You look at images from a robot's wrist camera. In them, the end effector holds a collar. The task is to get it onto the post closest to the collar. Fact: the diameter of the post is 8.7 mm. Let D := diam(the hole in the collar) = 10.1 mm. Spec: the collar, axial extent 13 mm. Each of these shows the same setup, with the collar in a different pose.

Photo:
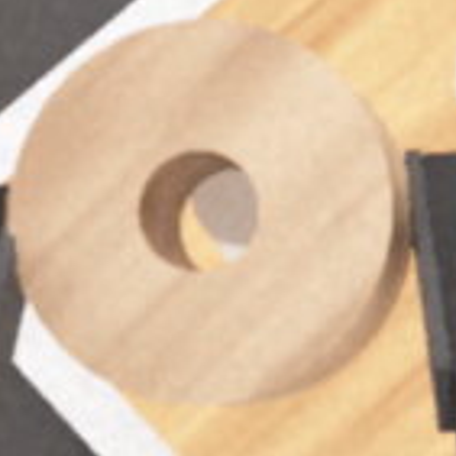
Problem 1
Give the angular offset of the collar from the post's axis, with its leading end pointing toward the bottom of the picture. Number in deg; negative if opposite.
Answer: -1
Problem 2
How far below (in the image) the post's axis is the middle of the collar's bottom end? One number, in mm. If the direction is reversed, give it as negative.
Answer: +3
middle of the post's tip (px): (240, 197)

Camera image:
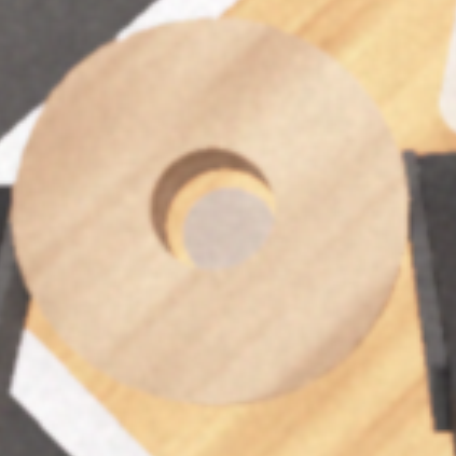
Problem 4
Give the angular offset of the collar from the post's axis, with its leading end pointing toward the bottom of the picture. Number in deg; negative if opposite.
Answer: 0
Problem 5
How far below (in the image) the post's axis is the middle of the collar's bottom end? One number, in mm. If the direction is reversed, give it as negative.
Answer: 0
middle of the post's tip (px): (230, 234)

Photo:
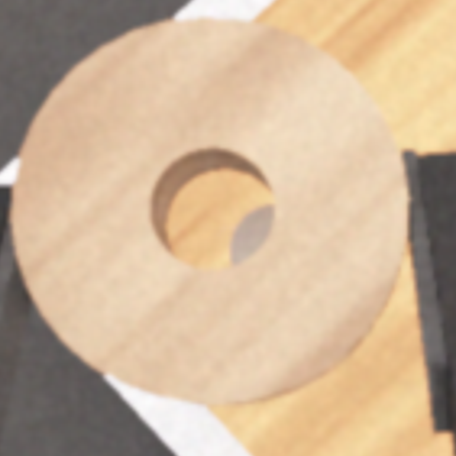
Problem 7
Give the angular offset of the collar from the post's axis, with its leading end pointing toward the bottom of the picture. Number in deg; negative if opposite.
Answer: +5
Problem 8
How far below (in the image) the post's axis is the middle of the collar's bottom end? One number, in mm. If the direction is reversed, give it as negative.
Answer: -2
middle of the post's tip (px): (277, 251)

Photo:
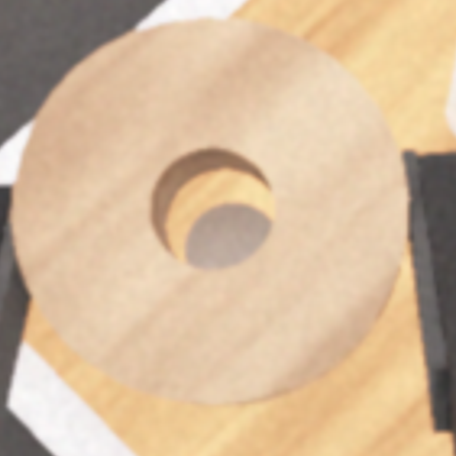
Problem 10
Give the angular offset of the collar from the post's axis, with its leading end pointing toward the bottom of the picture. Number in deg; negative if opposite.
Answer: 0
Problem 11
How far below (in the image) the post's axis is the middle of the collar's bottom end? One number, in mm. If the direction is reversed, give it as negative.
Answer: -2
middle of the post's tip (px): (233, 250)

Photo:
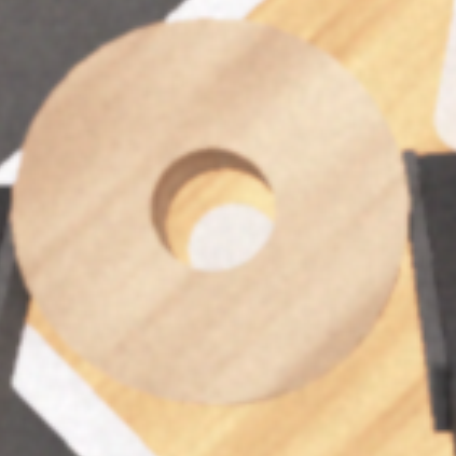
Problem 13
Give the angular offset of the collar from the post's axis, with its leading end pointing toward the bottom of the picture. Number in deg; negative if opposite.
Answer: 0
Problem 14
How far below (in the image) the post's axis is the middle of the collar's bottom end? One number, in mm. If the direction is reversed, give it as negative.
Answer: 0
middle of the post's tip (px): (235, 248)

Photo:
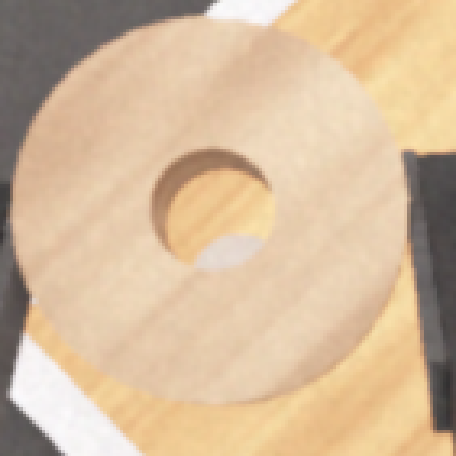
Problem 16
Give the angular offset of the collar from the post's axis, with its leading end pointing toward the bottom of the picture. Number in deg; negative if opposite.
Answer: 0
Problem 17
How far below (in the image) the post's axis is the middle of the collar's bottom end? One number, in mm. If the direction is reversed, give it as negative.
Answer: -4
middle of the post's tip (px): (239, 280)

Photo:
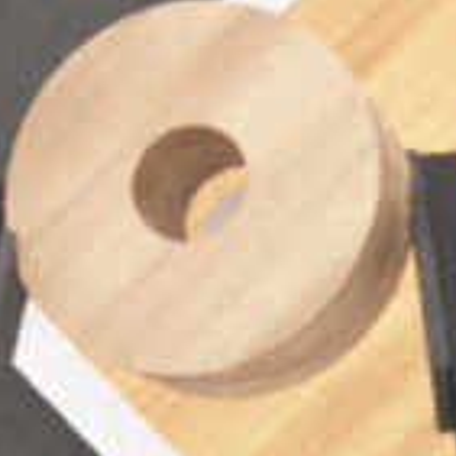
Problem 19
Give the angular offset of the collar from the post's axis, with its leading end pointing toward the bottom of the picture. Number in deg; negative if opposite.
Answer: +6
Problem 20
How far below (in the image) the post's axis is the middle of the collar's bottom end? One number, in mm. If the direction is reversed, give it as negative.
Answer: 0
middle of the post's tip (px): (249, 232)

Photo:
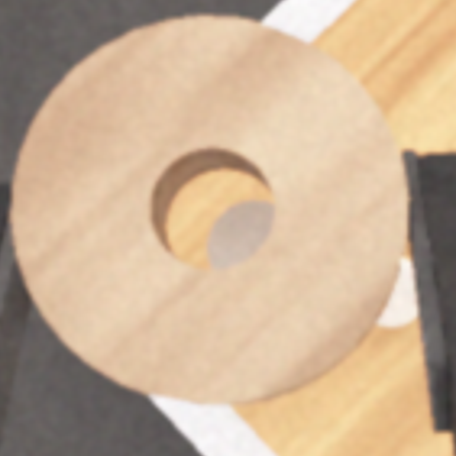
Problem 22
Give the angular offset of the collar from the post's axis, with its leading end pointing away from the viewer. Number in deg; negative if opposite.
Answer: +11
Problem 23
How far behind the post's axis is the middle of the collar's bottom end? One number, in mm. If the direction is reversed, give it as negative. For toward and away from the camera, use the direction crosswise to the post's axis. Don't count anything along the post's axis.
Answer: +2
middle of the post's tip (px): (254, 247)
